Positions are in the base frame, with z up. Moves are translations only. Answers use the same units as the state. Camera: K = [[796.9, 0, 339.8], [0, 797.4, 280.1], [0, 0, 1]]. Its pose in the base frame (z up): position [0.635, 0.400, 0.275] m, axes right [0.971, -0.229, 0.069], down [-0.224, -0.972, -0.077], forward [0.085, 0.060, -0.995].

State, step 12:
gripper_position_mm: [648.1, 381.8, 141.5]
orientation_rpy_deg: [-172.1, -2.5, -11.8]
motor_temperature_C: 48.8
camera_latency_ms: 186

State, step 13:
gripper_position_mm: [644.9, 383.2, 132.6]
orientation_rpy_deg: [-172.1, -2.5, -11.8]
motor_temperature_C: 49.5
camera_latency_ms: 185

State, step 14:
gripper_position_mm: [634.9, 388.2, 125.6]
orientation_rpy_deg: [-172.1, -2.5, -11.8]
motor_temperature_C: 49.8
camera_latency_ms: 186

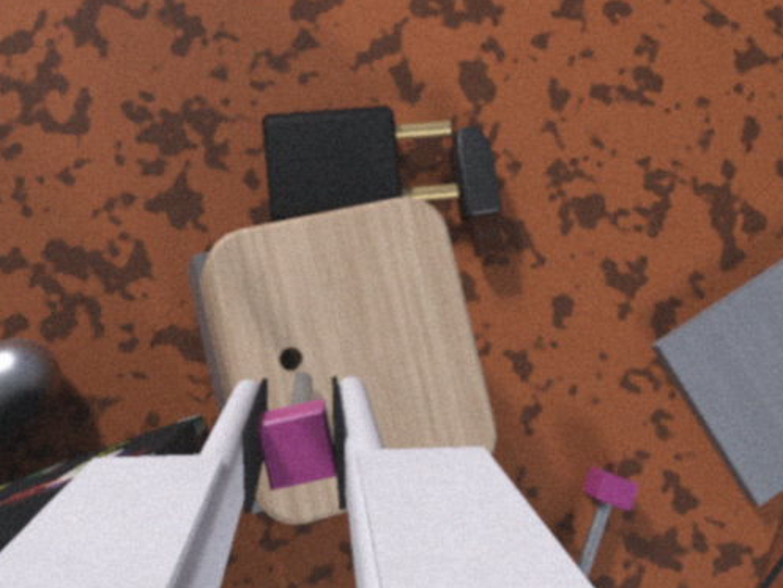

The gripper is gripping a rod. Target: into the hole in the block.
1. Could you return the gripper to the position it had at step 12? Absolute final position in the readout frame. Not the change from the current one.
[648.1, 381.8, 141.5]

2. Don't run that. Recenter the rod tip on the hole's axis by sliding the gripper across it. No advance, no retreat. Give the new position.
[633.7, 393.5, 125.8]
